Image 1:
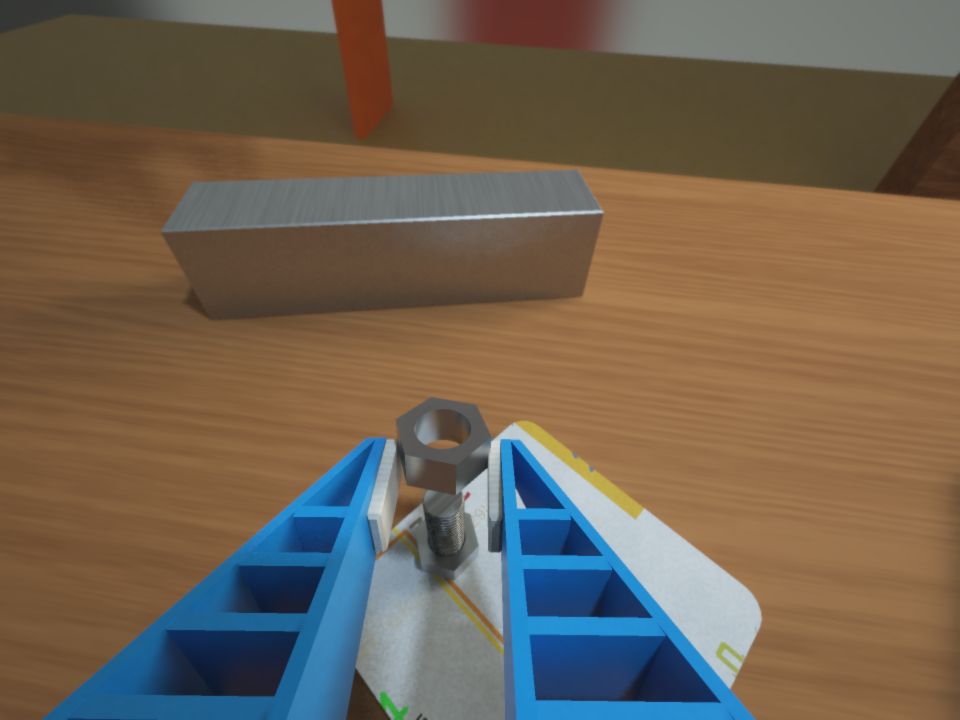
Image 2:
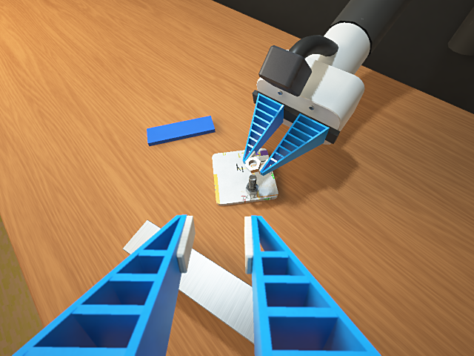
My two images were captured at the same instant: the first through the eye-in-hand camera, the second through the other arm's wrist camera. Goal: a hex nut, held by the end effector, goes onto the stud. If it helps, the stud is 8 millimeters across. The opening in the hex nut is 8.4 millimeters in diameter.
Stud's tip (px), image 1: (443, 498)
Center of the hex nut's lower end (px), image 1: (442, 459)
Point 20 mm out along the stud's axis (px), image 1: (438, 442)
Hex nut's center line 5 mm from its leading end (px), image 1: (442, 436)
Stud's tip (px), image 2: (252, 177)
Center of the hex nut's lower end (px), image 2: (253, 166)
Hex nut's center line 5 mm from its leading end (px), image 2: (253, 164)
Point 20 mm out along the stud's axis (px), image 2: (253, 165)
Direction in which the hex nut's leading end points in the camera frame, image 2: [0.18, 0.41, 0.89]
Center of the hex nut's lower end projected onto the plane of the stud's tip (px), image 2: (253, 176)
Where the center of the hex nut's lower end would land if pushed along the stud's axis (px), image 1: (446, 504)
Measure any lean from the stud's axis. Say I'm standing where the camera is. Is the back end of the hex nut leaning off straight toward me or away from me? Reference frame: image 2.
Toward
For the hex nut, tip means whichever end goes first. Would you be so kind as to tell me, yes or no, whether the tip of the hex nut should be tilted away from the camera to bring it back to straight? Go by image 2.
No
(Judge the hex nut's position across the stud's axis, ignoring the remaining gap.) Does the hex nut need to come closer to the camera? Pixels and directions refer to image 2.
Yes.
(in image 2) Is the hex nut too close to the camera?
No.
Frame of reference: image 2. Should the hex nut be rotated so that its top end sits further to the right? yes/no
yes
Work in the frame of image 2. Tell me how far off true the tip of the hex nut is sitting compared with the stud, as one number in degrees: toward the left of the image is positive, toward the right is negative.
-8°
